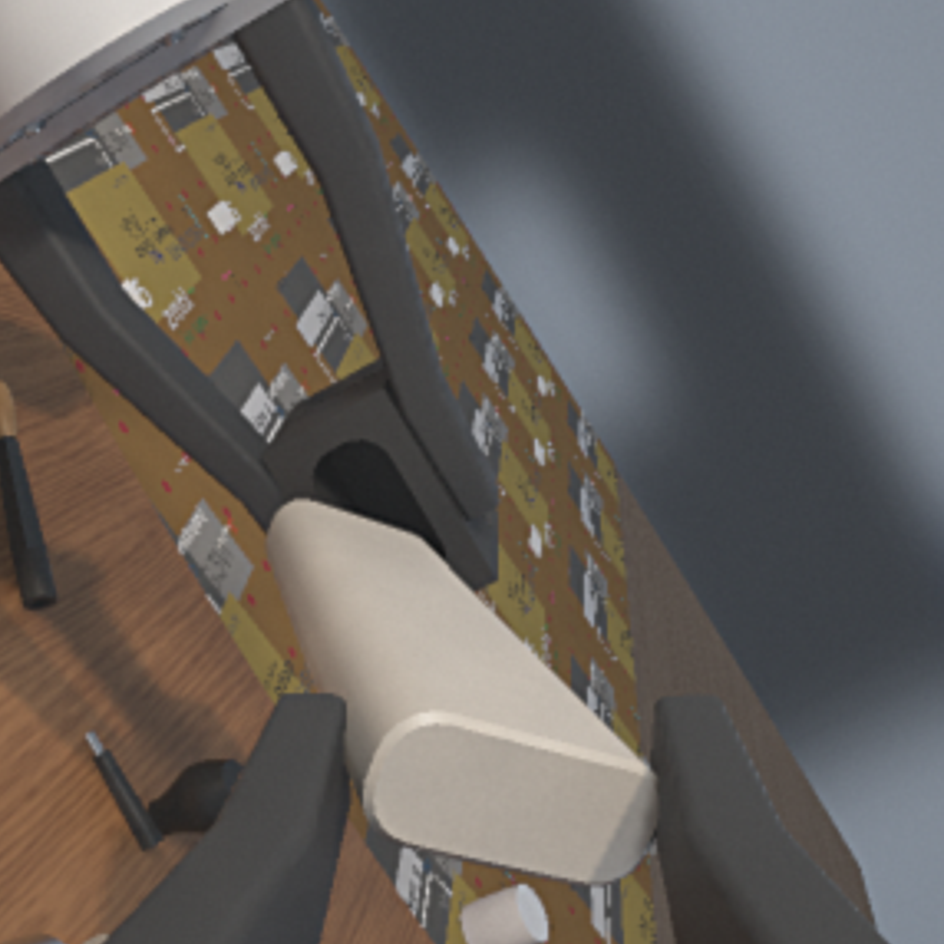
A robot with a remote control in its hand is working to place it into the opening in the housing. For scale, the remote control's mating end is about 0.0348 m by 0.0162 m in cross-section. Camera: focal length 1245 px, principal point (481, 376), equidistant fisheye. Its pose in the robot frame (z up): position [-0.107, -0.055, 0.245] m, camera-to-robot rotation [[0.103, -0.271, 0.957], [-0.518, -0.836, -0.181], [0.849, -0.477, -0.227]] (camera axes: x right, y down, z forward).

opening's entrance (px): (379, 519)
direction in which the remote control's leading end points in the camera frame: [-0.25, -0.08, 0.97]

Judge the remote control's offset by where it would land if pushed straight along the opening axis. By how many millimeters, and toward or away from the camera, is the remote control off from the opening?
4.4 mm away from the camera.

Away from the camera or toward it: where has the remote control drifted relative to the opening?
Away from it
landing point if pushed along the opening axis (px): (355, 532)

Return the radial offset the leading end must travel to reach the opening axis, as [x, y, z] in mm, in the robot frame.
[0.6, -0.2, 6.0]

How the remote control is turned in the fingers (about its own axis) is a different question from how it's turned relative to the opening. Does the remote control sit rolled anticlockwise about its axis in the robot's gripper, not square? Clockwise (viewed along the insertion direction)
no

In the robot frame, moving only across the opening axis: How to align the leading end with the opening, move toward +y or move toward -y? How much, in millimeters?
0.2 mm -y

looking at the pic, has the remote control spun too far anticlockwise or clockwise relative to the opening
anticlockwise

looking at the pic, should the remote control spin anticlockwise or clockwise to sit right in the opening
clockwise
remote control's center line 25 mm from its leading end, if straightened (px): (333, 601)

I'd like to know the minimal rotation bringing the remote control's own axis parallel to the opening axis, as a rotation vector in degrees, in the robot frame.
[0, -17, -1]

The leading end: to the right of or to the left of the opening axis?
left

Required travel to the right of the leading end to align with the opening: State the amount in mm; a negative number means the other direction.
4.1

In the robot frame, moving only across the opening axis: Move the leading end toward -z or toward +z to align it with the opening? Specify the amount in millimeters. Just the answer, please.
6.0 mm +z
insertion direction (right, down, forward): [0.02, -0.22, 0.97]
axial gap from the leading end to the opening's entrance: 13.0 mm
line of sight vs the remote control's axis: 15°

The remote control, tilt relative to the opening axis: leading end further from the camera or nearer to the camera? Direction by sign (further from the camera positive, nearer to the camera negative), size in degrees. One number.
12

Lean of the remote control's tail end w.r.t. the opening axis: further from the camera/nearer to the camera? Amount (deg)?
12° nearer
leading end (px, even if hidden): (348, 553)
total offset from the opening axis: 6.0 mm
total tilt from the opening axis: 17°
